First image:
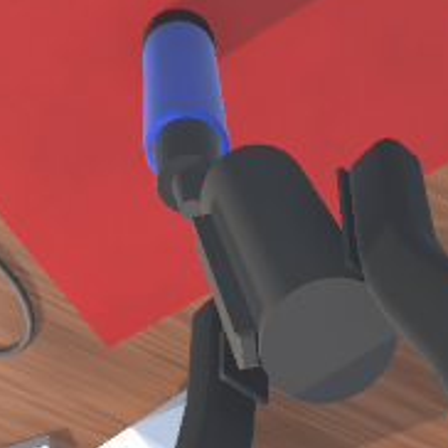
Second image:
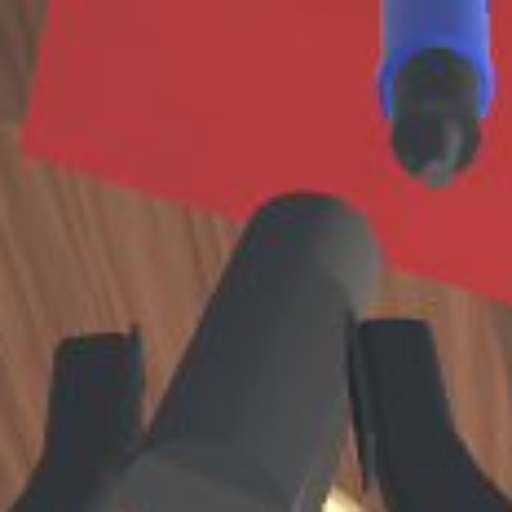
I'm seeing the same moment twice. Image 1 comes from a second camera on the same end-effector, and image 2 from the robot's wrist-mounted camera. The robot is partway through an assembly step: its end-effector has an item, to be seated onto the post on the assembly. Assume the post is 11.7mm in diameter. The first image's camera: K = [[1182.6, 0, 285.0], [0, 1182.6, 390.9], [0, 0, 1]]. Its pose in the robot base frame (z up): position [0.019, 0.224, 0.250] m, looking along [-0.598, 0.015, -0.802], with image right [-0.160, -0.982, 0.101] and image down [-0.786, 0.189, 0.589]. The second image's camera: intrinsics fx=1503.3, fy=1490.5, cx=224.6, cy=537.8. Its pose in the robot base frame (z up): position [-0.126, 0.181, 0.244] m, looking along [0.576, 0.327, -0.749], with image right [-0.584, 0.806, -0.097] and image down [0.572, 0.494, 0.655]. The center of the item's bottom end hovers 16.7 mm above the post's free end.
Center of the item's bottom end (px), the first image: (254, 196)
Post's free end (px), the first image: (192, 210)
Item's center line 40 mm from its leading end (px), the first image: (320, 324)
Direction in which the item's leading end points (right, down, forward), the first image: [-0.20, -0.49, 0.85]
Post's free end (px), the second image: (436, 174)
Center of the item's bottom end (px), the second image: (310, 253)
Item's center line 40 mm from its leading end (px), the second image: (217, 480)
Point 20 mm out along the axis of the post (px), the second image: (437, 264)
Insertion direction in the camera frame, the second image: [0.10, -0.65, 0.75]
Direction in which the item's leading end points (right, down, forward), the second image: [0.24, -0.64, 0.73]
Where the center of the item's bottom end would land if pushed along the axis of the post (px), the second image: (318, 179)
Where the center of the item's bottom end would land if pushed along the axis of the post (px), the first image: (245, 145)
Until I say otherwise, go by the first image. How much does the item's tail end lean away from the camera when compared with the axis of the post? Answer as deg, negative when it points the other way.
-6
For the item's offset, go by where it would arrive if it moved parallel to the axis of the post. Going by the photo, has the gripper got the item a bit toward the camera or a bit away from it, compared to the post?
A bit toward the camera, 10 mm.
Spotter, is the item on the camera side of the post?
Yes
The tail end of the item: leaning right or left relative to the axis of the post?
Right
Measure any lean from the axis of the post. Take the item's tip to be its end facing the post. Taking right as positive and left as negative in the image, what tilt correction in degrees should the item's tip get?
6°
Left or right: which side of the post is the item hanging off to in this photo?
right
